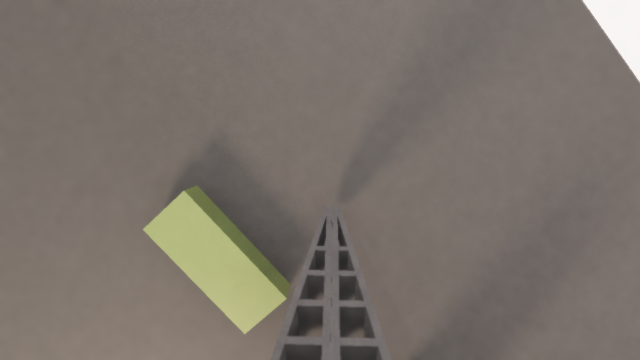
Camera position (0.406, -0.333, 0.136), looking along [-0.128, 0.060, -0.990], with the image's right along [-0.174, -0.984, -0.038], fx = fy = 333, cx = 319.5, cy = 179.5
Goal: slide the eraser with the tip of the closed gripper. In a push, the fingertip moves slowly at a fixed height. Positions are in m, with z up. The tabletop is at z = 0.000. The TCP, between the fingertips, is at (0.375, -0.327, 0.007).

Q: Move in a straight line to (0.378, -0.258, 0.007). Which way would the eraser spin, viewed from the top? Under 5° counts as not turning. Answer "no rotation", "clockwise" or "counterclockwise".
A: counterclockwise

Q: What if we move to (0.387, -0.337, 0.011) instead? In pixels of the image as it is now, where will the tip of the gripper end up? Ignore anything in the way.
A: (352, 183)

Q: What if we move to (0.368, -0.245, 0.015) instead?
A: (127, 271)
